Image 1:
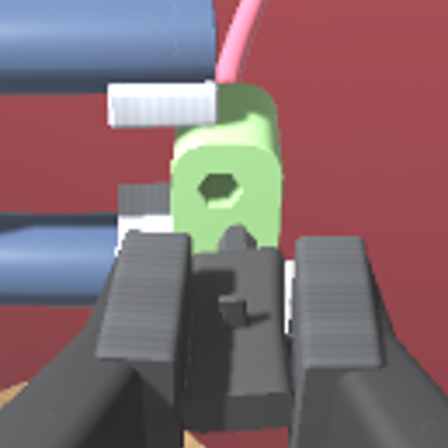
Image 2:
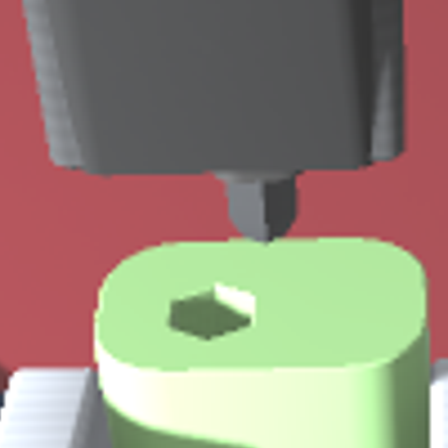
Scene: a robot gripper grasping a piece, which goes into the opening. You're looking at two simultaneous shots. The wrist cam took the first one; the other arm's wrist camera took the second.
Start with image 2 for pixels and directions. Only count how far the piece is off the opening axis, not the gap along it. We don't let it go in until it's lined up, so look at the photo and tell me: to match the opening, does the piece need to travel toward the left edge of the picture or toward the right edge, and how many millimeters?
Toward the left edge, 4.2 mm

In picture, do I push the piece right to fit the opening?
No

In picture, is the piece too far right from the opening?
Yes

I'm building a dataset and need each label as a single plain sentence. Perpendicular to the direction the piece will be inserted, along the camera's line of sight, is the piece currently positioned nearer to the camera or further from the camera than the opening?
It is positioned further from the camera.
